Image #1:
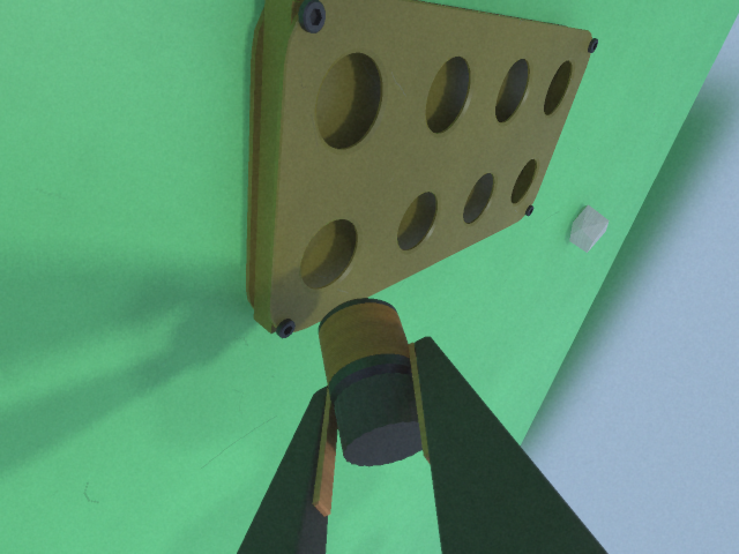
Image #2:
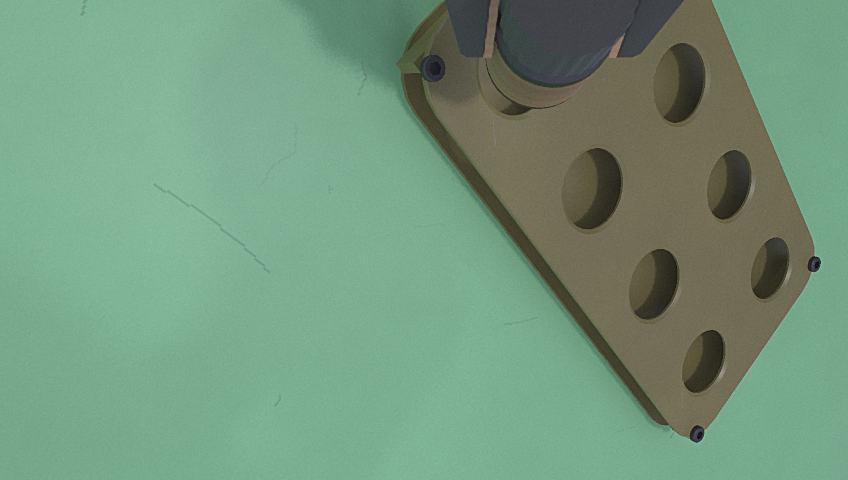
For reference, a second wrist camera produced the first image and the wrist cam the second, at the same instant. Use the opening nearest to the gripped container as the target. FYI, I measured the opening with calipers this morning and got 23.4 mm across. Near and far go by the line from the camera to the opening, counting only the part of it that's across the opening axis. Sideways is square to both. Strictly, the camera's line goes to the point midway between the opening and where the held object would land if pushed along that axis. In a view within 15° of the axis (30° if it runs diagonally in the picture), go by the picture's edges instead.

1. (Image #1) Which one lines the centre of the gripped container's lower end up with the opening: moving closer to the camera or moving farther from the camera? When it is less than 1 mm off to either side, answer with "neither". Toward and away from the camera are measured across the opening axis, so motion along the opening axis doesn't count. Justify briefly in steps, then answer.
Image #1: leading end at [357, 320], opening at [332, 256]
Image #2: leading end at [536, 60], opening at [518, 68]
Let g be the gap along the axis, d the offset away from image #1's camera, and s the offset downward in image #1
s ≈ 11.2 mm
In image #1 it looks 15.2 mm out along the axis: 0.81 g + 0.58 d - 0.03 s = 15.2
In image #2 it looks -1.6 mm across the axis (down is positive): 1.0 d - 0.03 s = -1.6
Solving: g = 20.1 mm, d = -1.3 mm
Final answer: farther

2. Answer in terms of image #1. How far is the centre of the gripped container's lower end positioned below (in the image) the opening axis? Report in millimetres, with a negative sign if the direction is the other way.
11.2

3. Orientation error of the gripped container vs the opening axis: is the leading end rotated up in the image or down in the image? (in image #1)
up

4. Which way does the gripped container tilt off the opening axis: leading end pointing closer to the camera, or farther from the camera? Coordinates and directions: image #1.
farther
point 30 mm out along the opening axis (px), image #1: [409, 306]
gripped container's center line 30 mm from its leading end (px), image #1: [383, 420]
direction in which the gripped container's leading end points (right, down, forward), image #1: [-0.22, -0.71, 0.67]
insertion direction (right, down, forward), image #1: [-0.73, -0.47, 0.50]
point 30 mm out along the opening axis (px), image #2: [607, 65]
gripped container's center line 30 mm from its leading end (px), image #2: [565, 6]
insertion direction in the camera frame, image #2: [-0.51, -0.20, 0.84]
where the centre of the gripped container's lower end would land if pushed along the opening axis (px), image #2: [481, 62]
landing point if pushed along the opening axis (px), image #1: [309, 285]
